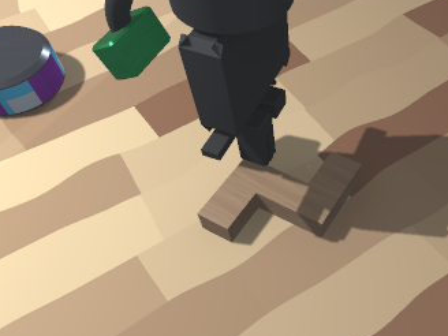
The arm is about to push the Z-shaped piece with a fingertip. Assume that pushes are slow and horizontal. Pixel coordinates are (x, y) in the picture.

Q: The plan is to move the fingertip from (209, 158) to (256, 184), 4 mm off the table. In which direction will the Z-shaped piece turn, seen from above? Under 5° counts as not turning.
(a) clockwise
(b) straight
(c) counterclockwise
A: b

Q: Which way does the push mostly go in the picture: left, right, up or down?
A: right
